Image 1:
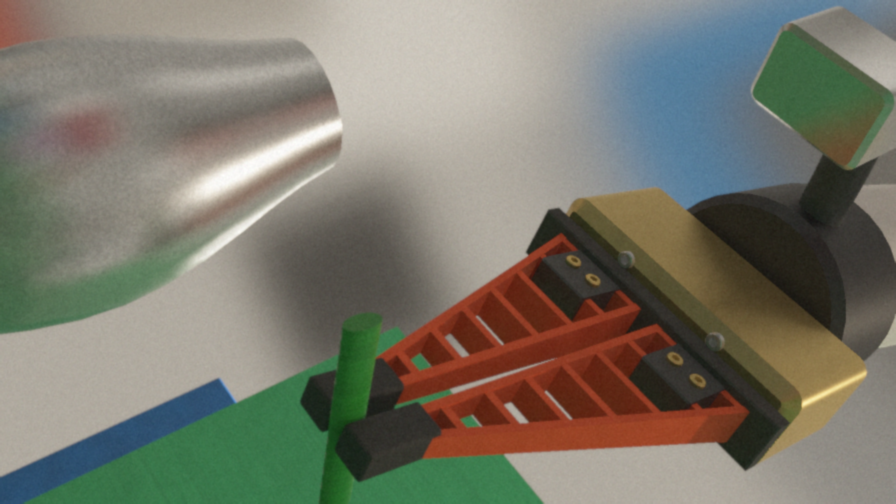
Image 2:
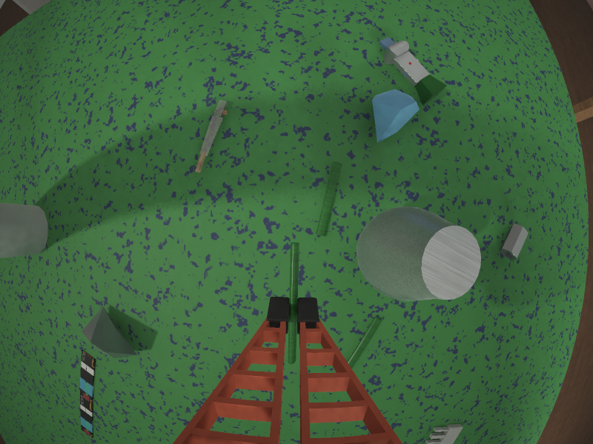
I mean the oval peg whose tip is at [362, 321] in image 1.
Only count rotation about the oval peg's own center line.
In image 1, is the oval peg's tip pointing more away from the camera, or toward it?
Toward
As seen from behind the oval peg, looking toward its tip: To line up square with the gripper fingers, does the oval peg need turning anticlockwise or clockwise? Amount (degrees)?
10 degrees clockwise
